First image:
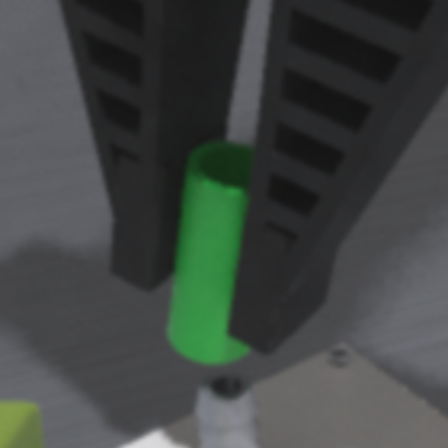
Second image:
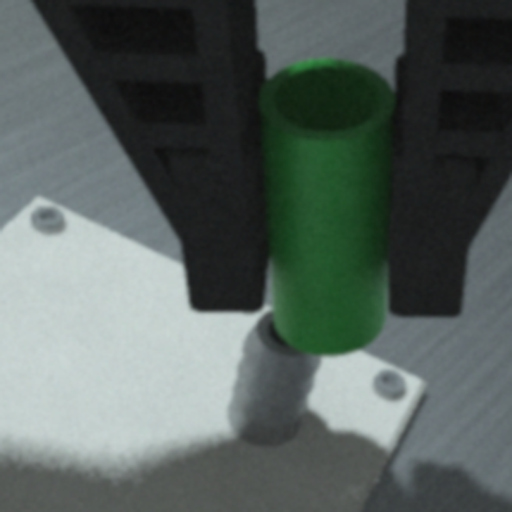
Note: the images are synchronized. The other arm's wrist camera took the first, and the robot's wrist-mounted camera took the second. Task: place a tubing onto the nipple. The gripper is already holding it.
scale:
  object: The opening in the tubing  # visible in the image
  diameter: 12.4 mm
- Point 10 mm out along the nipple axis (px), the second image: (300, 285)
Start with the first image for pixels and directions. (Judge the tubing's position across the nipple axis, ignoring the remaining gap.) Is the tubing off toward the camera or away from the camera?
away from the camera
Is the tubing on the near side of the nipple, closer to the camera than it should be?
No
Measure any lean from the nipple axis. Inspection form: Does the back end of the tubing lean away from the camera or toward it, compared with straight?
The back end leans 7.0° toward the camera.
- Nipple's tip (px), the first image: (225, 385)
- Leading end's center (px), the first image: (210, 335)
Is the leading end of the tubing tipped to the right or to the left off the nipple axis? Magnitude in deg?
9.9° left
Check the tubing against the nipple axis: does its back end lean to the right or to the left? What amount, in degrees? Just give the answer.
9.9° right
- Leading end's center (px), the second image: (330, 315)
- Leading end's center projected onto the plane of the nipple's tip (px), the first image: (213, 370)
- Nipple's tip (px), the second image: (288, 331)
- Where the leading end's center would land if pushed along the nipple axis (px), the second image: (318, 351)
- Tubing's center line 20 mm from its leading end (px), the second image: (328, 210)
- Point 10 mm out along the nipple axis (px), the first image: (222, 342)
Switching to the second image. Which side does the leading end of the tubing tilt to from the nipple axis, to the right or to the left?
Right
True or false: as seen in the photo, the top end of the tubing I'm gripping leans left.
True
